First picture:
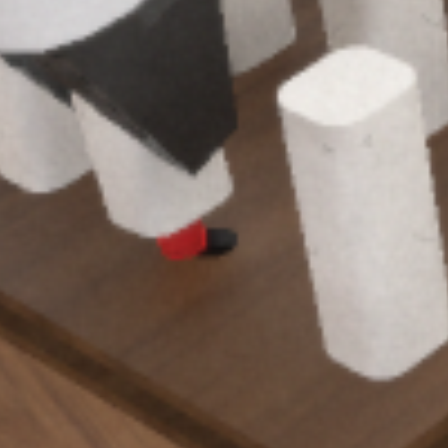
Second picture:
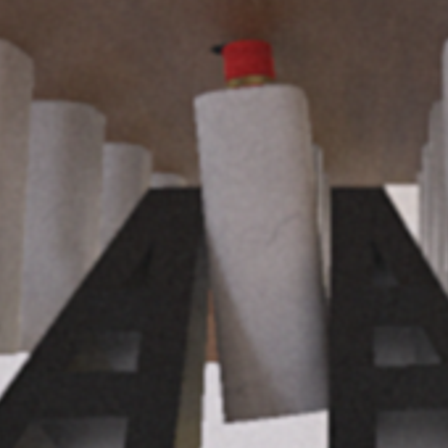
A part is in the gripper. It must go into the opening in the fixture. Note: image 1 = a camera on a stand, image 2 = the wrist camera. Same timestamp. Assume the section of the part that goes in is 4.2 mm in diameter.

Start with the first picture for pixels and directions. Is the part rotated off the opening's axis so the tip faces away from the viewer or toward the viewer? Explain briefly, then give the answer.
If it were straight, the part would be seen about 54° from end-on
It's seen about 59° from end-on
Its back end leans 59 - 54 = 5° away from the viewer, so its tip points toward the viewer
Answer: Toward
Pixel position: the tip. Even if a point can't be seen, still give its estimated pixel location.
(184, 246)
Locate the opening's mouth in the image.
(213, 242)
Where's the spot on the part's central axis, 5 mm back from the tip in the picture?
(170, 200)
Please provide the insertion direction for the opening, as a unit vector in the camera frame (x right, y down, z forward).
[0.09, 0.79, 0.60]
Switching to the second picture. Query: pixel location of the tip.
(247, 47)
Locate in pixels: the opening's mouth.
(235, 50)
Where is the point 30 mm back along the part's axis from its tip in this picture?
(281, 404)
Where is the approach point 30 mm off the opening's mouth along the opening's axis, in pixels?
(230, 401)
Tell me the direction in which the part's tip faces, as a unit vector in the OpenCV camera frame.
[-0.12, -0.98, 0.17]
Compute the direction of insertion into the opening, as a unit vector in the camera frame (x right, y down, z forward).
[-0.02, -0.99, 0.17]
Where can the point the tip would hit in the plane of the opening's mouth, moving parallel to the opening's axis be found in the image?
(247, 43)
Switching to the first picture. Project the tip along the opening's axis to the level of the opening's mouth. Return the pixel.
(185, 250)
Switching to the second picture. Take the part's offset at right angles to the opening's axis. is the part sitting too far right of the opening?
yes
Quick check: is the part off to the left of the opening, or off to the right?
It's off to the right.
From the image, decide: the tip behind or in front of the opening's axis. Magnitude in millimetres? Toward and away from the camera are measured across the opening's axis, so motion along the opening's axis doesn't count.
In front, 2.4 mm
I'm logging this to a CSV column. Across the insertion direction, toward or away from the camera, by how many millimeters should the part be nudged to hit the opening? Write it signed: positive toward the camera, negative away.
-2.4
